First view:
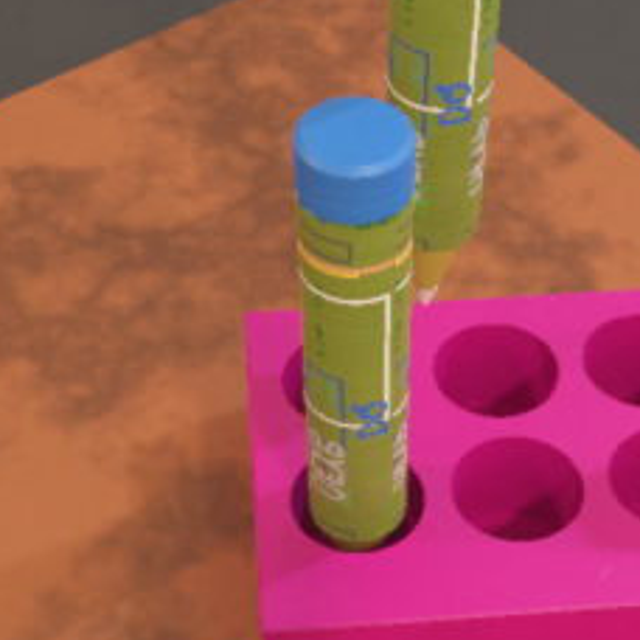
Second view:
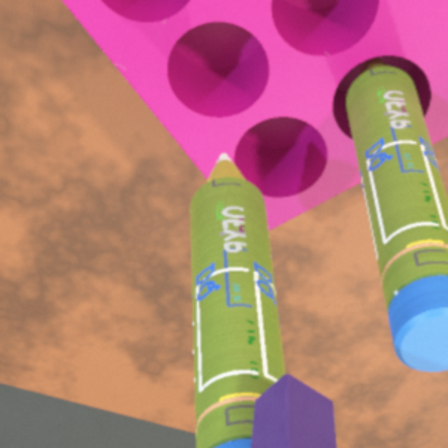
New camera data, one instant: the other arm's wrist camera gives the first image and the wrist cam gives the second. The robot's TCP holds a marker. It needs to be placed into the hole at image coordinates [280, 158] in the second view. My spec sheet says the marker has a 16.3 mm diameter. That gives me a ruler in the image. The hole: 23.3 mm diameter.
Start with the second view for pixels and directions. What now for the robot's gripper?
Shift the marker 14 mm right and 10 mm farther from the camera. Then guide it straight in.

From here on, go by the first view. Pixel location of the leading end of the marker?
(425, 300)

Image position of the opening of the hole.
(345, 378)

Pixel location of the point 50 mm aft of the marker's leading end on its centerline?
(439, 78)

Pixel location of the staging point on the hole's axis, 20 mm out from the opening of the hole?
(343, 300)

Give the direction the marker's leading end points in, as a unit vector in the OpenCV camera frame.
[-0.04, 0.59, 0.81]

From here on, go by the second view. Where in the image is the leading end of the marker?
(223, 156)

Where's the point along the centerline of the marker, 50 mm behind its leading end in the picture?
(234, 299)

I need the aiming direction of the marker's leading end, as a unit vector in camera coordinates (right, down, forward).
[-0.06, -0.75, 0.66]

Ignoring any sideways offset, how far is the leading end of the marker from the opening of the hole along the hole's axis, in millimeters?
12 mm

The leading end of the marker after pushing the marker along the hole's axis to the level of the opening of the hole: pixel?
(222, 128)

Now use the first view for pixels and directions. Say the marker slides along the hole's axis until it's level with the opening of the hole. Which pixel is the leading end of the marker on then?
(423, 345)
